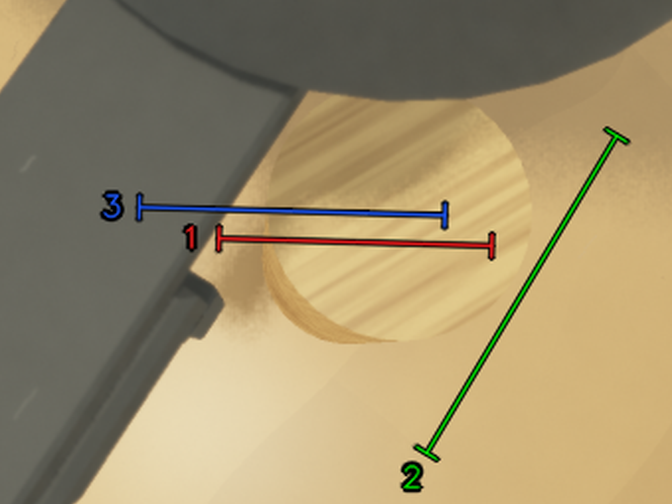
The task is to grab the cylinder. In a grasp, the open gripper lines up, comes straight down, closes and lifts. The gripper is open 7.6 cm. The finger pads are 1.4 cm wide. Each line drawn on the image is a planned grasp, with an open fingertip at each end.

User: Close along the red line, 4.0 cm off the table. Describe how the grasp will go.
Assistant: It's held firmly, and lifts cleanly.
